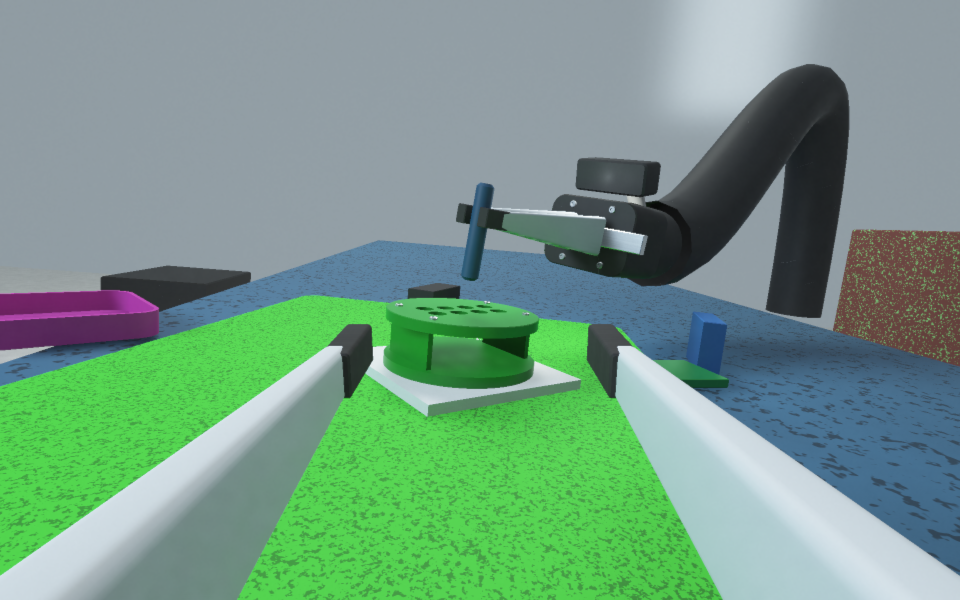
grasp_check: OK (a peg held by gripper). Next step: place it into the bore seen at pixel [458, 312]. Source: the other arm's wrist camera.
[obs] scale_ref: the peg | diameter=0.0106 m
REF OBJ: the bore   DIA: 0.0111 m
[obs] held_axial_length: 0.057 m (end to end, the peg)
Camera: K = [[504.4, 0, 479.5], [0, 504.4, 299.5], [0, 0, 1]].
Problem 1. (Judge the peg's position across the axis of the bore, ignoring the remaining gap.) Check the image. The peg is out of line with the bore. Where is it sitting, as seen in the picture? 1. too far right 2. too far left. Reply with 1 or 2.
1
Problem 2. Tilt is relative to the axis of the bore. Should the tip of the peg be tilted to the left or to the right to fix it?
The tip should be tilted to the right.
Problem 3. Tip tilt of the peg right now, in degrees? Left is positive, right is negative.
+5°
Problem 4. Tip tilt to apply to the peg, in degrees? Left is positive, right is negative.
-5°
